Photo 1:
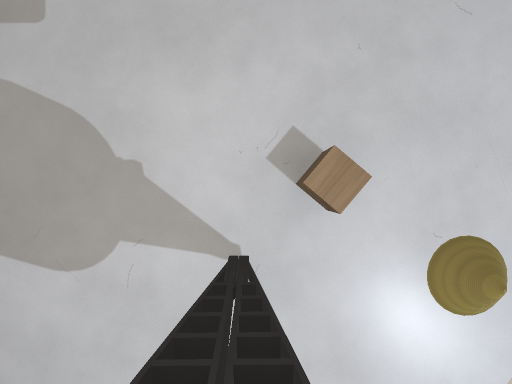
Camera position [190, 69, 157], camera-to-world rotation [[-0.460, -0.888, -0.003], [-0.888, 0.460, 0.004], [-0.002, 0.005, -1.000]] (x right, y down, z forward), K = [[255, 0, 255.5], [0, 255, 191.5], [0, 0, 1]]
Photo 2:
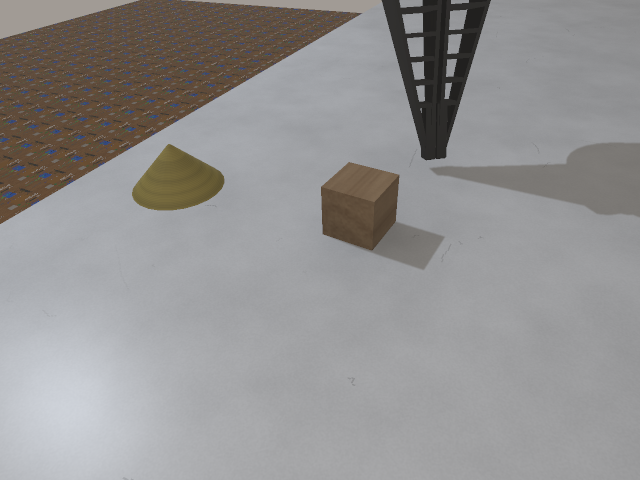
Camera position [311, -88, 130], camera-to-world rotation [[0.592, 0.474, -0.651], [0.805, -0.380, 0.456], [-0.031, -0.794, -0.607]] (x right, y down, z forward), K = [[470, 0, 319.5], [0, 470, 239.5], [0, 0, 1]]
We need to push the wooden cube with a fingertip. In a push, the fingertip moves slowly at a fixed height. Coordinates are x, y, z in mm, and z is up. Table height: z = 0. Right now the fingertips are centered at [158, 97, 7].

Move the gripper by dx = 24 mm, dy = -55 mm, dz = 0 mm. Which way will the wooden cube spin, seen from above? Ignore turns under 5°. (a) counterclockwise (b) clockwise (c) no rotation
b
